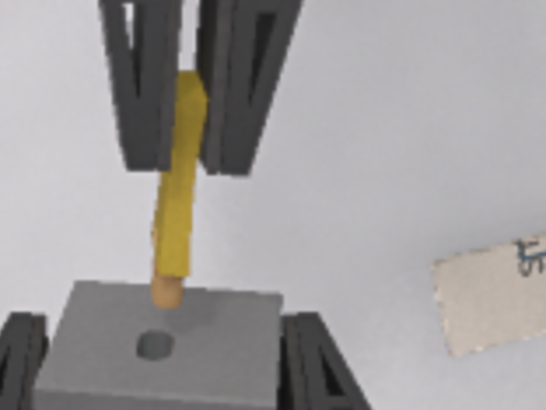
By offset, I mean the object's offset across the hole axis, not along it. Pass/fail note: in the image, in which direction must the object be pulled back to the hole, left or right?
Left
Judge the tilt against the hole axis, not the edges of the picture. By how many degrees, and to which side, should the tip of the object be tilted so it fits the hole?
4° to the right
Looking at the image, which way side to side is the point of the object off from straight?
Left
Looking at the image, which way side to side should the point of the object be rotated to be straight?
Right
